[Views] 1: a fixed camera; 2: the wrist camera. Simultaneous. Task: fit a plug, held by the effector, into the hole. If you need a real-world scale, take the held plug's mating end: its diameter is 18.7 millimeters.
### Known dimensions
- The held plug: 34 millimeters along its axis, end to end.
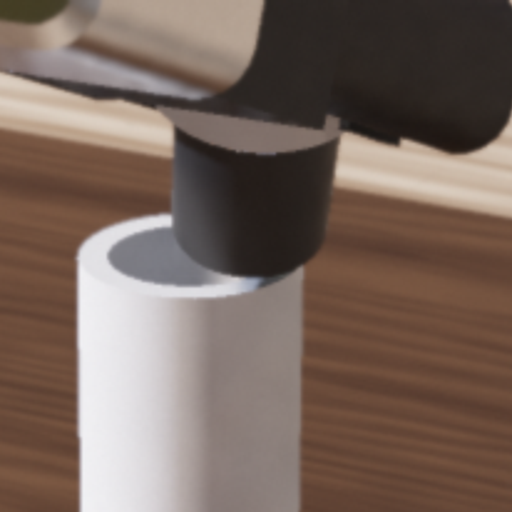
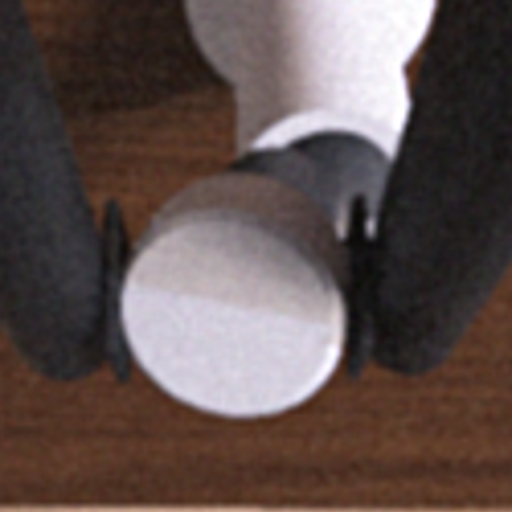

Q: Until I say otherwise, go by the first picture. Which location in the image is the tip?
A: (249, 224)
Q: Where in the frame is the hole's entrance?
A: (190, 255)
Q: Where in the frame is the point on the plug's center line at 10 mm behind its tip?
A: (254, 158)
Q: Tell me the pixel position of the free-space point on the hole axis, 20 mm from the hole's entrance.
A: (190, 88)
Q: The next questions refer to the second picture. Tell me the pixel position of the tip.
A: (277, 208)
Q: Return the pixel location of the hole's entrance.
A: (328, 185)
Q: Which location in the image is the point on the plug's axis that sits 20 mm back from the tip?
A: (250, 268)
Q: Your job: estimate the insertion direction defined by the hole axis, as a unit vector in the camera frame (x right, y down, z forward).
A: [-0.03, -0.80, 0.60]
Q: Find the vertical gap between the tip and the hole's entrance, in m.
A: 0.005 m
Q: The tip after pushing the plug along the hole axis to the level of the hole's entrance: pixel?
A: (276, 183)
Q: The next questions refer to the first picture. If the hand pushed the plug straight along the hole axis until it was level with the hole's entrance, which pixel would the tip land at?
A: (248, 266)
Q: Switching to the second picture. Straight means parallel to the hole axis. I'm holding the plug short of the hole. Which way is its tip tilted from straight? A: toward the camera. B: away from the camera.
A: B
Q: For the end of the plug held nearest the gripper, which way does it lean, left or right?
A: left
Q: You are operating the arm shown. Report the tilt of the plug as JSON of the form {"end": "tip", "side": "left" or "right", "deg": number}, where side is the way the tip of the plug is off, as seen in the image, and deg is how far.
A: {"end": "tip", "side": "right", "deg": 10.0}
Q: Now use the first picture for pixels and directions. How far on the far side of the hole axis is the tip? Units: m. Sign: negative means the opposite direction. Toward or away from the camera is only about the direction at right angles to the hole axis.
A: -0.004
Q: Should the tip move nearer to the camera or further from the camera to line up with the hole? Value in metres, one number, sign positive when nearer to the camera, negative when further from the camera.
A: -0.004
